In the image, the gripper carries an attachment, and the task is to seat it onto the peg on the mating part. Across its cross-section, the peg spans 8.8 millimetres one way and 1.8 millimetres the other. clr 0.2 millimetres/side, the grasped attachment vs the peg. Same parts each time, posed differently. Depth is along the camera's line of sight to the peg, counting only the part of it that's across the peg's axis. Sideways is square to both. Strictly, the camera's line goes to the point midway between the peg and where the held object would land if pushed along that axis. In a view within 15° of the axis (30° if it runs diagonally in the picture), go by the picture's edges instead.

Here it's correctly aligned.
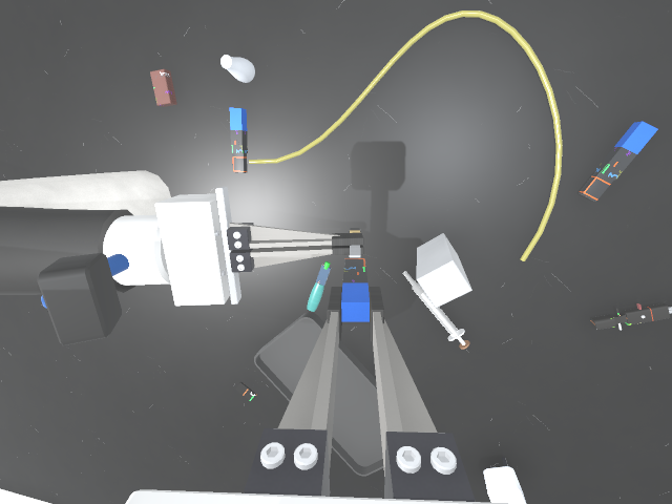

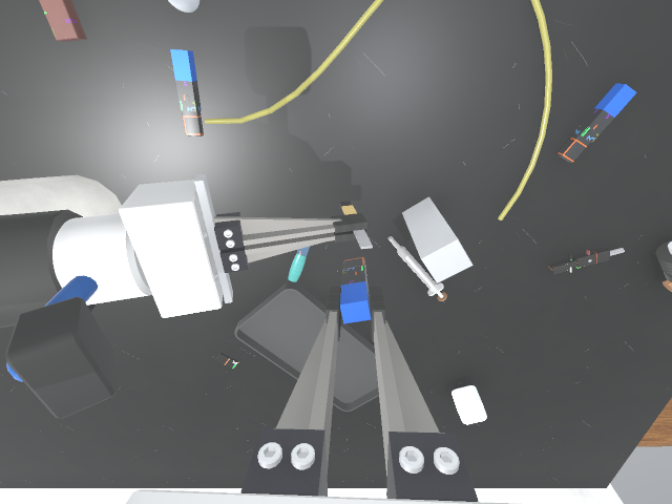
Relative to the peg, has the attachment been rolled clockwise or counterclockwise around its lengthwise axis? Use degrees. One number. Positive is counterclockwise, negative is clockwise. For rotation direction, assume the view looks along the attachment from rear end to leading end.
10

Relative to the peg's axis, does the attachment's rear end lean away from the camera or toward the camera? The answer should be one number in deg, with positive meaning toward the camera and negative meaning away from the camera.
17

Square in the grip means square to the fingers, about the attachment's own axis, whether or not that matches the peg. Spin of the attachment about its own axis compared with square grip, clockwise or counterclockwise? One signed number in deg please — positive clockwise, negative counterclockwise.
-10

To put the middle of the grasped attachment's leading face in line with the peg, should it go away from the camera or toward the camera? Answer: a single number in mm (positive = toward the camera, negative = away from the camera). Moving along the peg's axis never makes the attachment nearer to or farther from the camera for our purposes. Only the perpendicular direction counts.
6.4

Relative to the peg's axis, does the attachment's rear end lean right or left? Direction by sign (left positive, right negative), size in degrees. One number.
7

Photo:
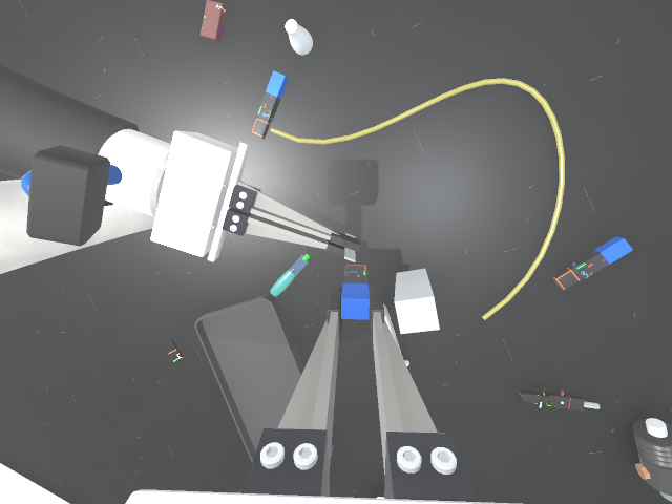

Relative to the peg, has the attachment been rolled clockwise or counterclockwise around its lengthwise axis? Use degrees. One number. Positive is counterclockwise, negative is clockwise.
22

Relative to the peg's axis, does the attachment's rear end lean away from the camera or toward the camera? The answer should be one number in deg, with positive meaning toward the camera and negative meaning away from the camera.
4

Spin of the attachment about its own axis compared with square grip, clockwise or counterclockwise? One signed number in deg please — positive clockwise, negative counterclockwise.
0

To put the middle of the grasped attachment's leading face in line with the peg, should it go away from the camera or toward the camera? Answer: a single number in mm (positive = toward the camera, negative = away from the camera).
2.8

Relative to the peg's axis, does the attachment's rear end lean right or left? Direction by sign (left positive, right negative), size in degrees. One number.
1

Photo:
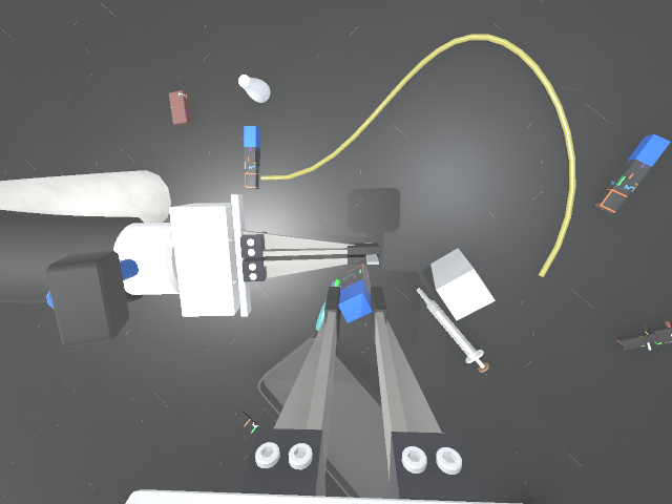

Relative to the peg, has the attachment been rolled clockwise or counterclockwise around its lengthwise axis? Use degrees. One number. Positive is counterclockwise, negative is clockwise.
27

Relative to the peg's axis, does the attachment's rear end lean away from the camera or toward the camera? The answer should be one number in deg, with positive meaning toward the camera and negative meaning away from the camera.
1

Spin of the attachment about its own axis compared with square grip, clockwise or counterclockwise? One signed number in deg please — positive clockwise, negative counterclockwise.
-27

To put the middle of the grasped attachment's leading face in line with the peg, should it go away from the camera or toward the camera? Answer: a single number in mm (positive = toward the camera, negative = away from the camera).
3.7

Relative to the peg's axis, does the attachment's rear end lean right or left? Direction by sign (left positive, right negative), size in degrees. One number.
1

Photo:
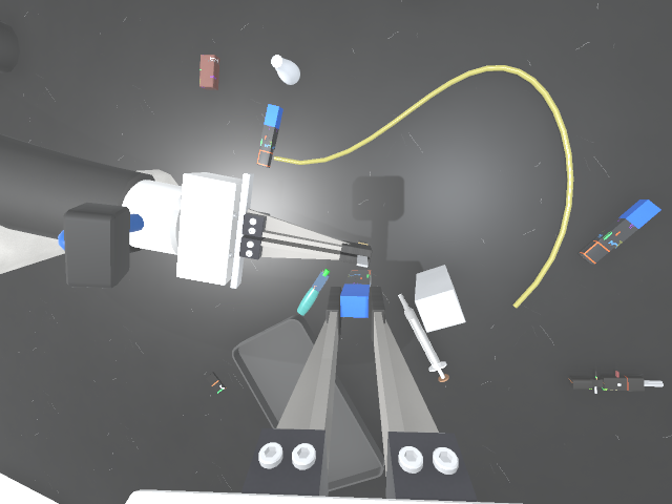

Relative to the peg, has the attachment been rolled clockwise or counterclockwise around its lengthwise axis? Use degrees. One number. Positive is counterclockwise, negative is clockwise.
12

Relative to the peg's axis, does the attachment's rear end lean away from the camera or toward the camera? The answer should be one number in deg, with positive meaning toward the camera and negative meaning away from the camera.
5

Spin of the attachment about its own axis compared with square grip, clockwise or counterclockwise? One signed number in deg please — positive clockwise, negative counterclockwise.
0

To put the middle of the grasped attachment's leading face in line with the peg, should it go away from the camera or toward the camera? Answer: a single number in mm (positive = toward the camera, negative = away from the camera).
1.2

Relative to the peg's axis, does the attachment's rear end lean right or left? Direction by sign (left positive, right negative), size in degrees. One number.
2

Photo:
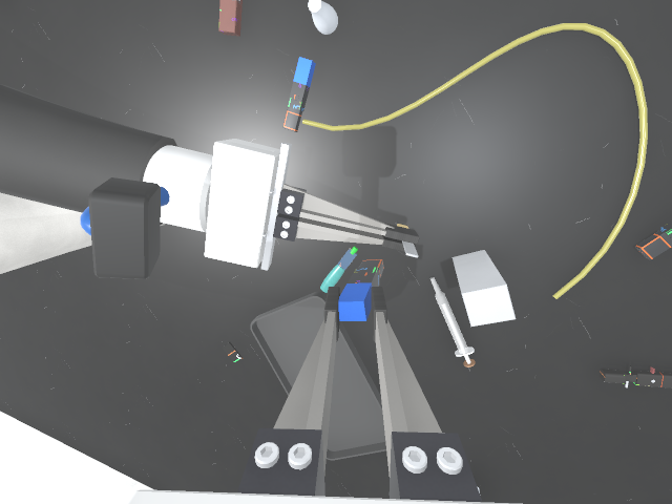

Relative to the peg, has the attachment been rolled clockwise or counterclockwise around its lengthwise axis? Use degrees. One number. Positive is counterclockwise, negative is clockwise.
23

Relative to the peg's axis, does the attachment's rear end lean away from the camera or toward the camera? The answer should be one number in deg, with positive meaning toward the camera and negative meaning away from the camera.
5

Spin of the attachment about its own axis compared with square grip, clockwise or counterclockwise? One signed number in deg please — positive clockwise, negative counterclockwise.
-7

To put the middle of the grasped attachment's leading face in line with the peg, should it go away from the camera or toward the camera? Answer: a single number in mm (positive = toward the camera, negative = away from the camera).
0.1

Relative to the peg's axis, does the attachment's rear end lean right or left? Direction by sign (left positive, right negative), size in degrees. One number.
9

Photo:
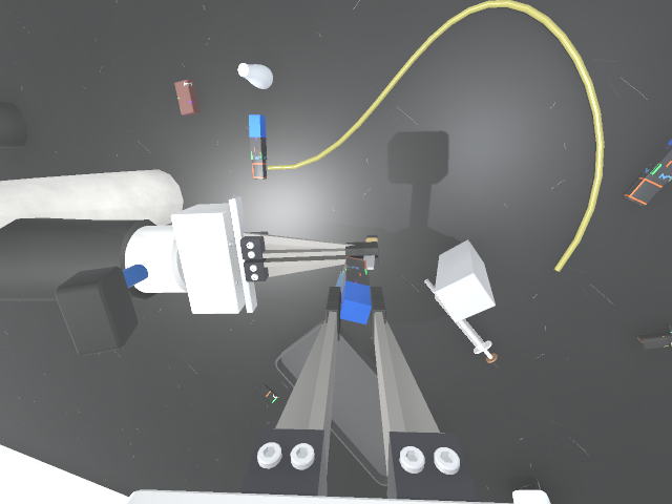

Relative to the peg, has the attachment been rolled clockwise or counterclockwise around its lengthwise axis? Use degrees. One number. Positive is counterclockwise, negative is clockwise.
-16

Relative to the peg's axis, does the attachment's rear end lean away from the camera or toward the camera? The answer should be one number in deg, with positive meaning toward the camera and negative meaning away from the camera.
2

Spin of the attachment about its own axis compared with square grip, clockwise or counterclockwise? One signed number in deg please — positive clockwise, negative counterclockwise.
15

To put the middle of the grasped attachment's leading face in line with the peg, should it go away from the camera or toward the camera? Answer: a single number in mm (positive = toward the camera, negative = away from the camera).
-3.7

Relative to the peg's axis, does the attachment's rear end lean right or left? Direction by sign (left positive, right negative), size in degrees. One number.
-5

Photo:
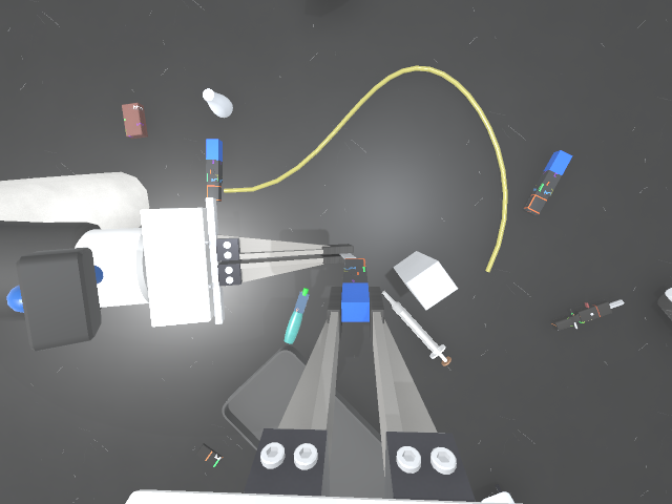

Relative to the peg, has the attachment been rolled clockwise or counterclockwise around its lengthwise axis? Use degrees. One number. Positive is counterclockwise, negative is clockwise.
0

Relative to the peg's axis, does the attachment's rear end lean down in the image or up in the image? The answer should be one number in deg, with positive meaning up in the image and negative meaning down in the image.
-12

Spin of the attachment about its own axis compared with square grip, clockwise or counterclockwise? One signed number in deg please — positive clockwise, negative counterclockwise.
0

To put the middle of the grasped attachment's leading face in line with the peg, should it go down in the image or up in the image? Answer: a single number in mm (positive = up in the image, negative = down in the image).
0.1

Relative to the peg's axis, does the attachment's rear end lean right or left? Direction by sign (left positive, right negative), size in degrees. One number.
10
